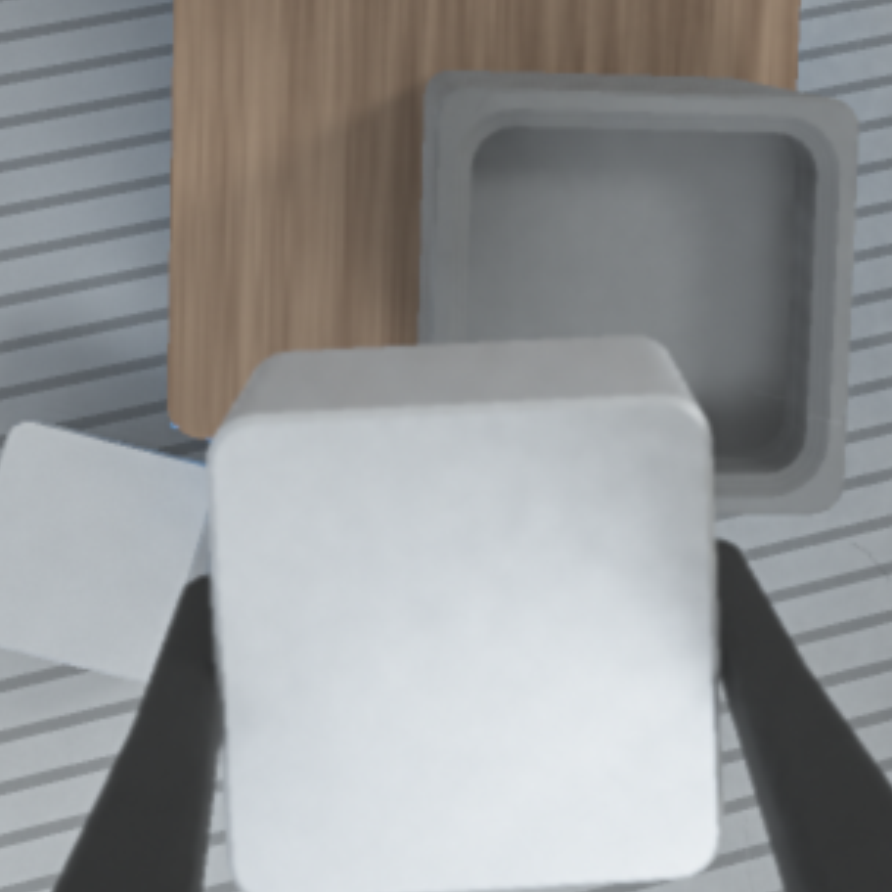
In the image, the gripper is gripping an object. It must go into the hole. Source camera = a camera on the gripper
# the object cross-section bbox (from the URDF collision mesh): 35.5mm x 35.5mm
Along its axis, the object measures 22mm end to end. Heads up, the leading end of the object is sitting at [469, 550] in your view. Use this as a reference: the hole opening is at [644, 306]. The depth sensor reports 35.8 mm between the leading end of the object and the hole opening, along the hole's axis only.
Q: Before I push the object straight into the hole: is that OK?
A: Not yet. Swing the object's back end 3° to the right, pivoting on its leading end. Twist it 4° clockwise, as seen from its back end. Shift the object 20.4 mm to the right and 13.7 mm toward the top of the picture. Then guide it straight in.
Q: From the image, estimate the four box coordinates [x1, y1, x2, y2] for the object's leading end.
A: [253, 339, 679, 761]
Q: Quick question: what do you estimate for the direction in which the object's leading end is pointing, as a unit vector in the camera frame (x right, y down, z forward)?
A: [-0.05, -0.07, 1.00]
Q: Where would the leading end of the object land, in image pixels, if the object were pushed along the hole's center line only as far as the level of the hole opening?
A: [453, 438]
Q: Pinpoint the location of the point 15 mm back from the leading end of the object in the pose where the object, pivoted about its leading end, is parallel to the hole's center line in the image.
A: [479, 617]
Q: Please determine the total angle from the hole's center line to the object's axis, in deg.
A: 3
